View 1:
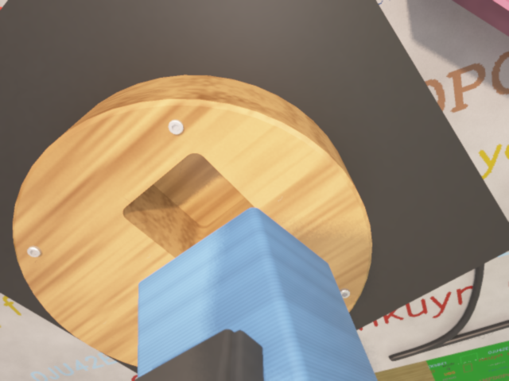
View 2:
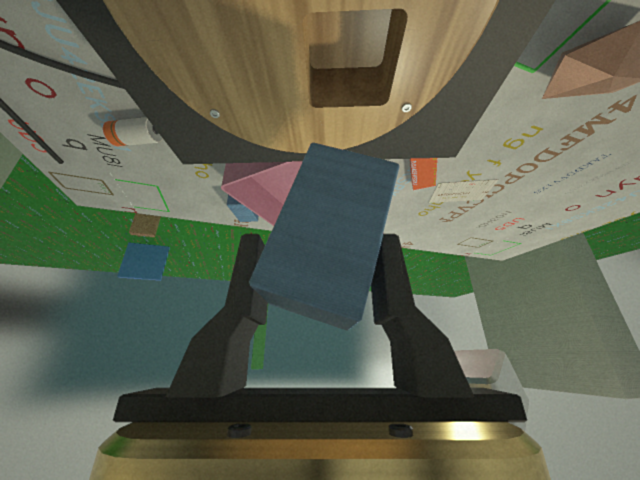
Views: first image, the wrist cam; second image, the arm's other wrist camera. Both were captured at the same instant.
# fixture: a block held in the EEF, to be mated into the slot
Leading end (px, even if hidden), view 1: (239, 271)
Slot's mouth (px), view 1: (195, 217)
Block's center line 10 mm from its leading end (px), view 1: (247, 311)
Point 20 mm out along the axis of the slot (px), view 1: (186, 256)
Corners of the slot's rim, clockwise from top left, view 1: (118, 212), (195, 148), (270, 222), (195, 273)
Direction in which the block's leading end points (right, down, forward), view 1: [-0.22, -0.69, 0.69]
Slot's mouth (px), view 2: (351, 66)
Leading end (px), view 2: (350, 179)
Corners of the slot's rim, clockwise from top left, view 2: (301, 12), (410, 7), (387, 105), (309, 108)
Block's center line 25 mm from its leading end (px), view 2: (332, 232)
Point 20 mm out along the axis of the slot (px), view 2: (354, 101)
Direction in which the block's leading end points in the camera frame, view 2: [0.31, -0.87, 0.38]
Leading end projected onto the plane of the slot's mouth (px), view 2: (345, 110)
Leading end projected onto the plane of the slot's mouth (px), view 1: (241, 186)

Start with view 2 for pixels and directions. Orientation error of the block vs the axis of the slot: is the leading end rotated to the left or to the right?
Right

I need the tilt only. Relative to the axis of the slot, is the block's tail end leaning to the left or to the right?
Left

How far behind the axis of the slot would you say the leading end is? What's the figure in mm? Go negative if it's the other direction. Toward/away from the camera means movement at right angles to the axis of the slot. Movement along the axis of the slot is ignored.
+19.7

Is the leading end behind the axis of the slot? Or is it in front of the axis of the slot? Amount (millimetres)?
19.7 mm behind

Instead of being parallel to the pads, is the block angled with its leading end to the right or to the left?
Right

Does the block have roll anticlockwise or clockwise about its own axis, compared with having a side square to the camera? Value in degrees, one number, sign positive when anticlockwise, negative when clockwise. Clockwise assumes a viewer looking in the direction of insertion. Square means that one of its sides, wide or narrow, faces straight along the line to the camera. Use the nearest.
+6

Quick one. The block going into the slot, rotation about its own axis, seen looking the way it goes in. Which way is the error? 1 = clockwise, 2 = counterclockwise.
1

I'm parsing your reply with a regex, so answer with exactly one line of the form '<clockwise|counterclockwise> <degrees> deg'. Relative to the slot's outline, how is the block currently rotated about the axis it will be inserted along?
clockwise 2 deg
